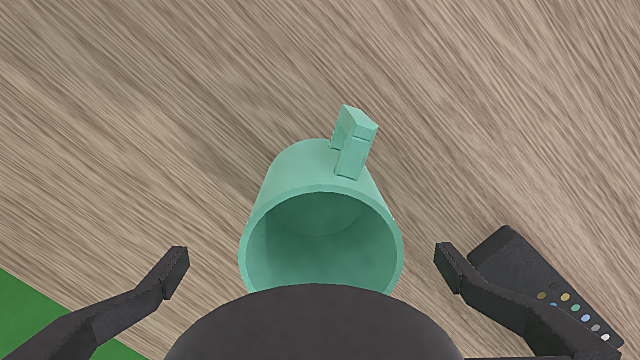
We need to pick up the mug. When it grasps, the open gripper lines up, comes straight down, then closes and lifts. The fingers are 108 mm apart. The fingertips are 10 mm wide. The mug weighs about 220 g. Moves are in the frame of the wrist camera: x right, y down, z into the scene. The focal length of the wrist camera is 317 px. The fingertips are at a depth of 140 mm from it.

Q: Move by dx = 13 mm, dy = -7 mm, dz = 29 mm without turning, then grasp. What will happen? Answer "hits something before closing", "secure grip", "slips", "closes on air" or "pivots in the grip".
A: secure grip

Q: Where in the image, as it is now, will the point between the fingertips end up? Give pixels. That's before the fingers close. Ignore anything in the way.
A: [339, 227]

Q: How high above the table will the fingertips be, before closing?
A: 70 mm

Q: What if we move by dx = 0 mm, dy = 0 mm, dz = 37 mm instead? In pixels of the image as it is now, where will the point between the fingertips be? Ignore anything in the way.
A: [314, 238]

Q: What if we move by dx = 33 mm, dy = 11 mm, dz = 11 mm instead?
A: [383, 271]

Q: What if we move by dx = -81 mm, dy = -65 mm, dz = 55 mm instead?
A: [183, 127]

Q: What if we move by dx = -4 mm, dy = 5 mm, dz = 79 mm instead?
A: [309, 234]

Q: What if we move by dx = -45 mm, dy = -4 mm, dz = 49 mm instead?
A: [239, 228]

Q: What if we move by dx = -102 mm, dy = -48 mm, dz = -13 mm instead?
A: [56, 142]

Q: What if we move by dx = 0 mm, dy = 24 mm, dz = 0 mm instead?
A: [312, 308]

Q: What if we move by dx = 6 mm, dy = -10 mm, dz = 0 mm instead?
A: [326, 232]
